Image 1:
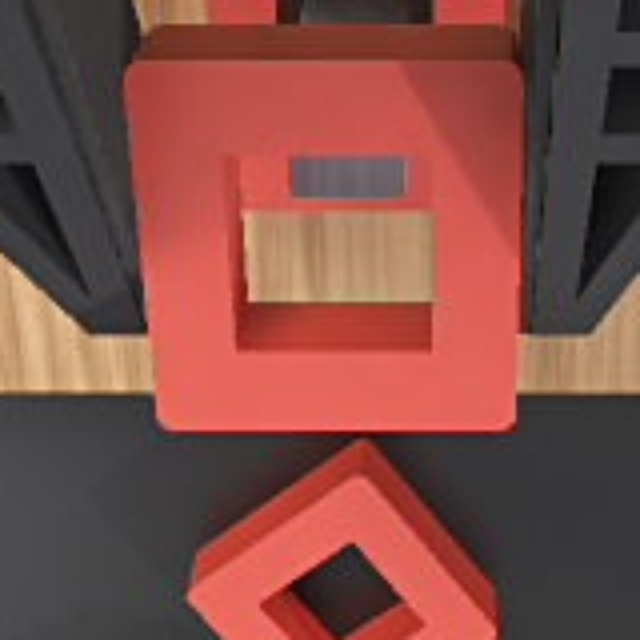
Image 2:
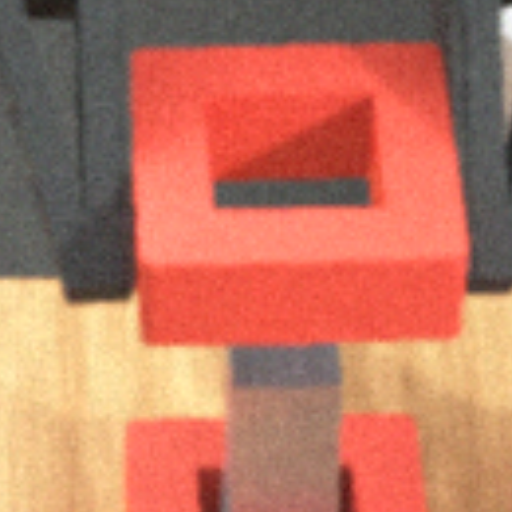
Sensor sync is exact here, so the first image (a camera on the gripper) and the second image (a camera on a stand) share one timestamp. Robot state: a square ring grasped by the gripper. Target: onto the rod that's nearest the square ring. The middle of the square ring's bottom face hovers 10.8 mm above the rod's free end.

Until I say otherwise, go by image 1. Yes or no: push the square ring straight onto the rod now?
Yes. It's lined up and straight, so push it straight on.
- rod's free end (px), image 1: (345, 138)
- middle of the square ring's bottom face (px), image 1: (337, 209)
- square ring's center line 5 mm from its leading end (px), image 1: (332, 240)
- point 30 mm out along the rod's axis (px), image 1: (313, 329)
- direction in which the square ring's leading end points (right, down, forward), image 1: [0.00, -0.56, 0.83]
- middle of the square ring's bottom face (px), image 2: (291, 236)
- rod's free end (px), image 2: (284, 348)
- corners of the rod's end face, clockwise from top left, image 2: (226, 311), (335, 309), (343, 386), (233, 388)
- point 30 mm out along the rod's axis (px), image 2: (296, 1)
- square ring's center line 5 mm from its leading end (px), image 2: (292, 179)
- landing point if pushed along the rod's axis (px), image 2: (286, 356)
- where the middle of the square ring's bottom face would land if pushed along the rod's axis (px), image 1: (347, 151)
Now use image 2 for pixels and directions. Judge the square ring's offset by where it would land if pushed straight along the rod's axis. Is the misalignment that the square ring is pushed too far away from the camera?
No
